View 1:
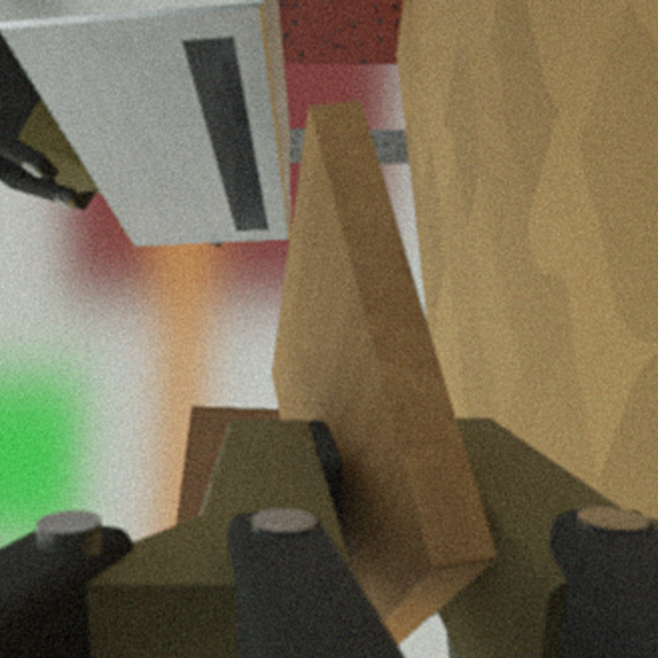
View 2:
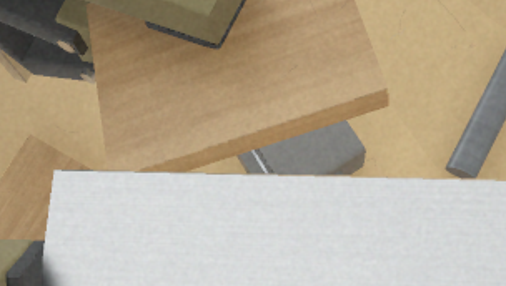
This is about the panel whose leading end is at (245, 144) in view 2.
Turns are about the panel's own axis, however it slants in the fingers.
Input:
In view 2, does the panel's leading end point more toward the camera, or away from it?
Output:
Toward
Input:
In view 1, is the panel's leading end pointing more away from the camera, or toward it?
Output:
Away
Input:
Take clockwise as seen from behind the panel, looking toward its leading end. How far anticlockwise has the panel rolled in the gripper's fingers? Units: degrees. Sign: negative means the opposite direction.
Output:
-3
